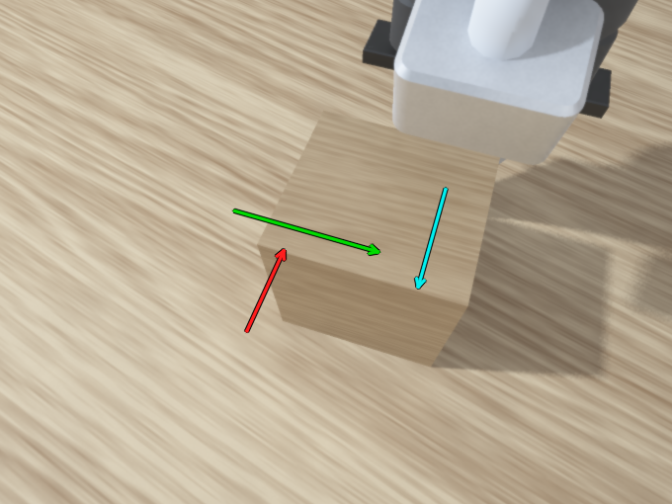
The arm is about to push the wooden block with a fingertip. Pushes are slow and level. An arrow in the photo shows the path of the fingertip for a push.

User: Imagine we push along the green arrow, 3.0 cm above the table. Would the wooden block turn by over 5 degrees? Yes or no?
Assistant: No
